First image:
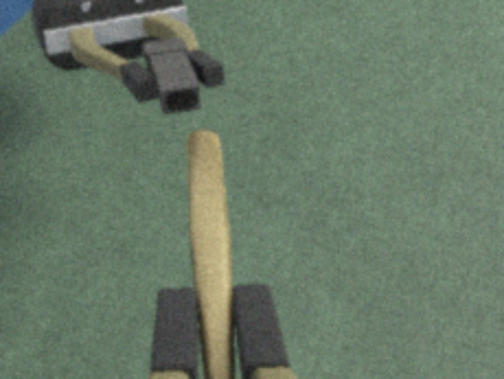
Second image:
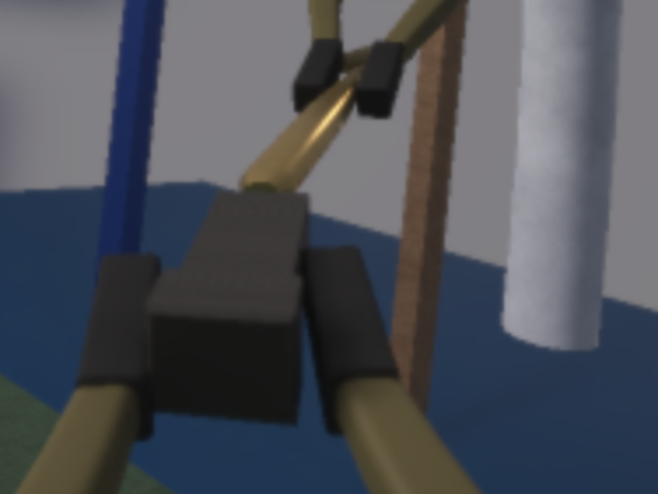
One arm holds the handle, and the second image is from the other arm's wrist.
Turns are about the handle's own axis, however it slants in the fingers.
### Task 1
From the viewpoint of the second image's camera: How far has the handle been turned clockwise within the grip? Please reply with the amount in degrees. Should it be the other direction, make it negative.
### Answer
-9

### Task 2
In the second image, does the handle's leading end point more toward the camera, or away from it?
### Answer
toward
